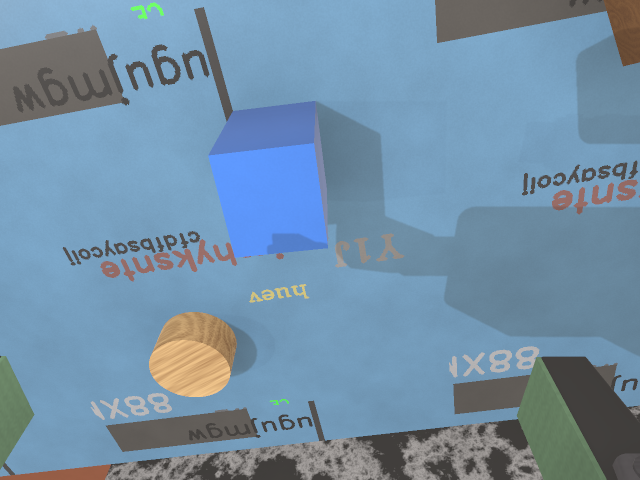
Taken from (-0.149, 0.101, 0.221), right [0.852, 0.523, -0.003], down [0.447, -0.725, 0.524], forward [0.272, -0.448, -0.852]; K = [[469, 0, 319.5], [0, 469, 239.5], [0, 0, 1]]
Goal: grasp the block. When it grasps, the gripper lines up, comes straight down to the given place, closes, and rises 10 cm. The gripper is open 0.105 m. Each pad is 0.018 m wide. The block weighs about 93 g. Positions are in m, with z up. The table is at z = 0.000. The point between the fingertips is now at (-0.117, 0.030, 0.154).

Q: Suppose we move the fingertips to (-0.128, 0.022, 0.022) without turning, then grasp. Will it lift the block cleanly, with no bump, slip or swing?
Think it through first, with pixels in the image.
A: Open fingertips: (152, 155) and (385, 155)
Their height above the table: 0.022 m
Way in: clear.
The fingers overlap it by 0.035 m from their tips.
Width at the pads: 0.041 m
Once gripped, the pads press on it about 5° from head-on.
Weight: about 93 g
Center of mass: (277, 175), 0.006 m horizontally from the middle of where it's gripped
The pads can hold that.
Answer: Yes.

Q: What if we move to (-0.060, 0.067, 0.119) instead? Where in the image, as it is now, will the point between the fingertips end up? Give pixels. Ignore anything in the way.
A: (537, 279)

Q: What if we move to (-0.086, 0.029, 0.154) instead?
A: (391, 439)

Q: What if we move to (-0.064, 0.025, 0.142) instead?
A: (443, 431)

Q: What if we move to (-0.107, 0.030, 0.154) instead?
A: (314, 403)
